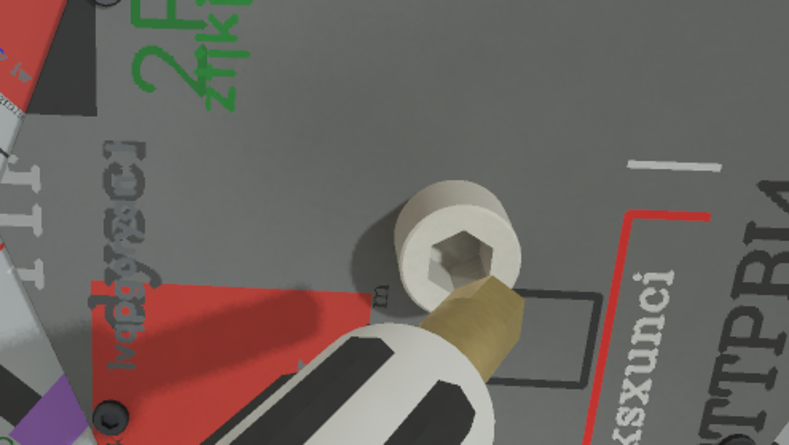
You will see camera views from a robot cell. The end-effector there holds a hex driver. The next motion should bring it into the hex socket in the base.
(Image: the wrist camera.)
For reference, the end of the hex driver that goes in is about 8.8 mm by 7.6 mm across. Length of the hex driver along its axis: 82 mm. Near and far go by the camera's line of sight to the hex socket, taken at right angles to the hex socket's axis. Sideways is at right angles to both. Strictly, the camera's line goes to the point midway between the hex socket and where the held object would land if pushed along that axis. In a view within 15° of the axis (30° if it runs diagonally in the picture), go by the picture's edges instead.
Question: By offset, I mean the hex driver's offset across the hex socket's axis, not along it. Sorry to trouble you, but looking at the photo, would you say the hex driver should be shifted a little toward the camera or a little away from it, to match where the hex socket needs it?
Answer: away

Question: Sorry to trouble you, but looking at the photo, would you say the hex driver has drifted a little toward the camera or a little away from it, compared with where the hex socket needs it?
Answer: toward

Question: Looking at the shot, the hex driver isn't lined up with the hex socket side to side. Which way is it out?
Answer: Right

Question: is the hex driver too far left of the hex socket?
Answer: no

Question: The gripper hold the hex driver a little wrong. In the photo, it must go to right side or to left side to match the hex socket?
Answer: Left side

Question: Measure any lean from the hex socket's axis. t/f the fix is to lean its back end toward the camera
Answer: false

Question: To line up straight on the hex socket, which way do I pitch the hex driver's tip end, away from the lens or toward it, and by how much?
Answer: Toward the lens, 12°

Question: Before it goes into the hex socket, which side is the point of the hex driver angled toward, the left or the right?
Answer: It's angled toward the right.

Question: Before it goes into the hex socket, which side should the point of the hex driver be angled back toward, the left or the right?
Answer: It should be angled back toward the left.
